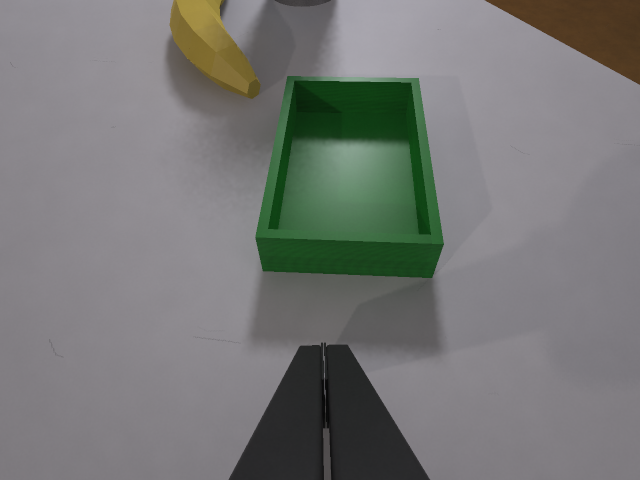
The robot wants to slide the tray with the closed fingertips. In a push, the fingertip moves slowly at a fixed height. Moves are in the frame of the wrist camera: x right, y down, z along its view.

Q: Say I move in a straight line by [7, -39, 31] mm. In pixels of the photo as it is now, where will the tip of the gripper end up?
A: [340, 240]

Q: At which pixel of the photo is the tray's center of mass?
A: [349, 169]

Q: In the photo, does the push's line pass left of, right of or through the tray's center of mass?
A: Through it

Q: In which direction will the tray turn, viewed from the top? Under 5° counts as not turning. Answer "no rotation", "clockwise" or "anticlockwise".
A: no rotation
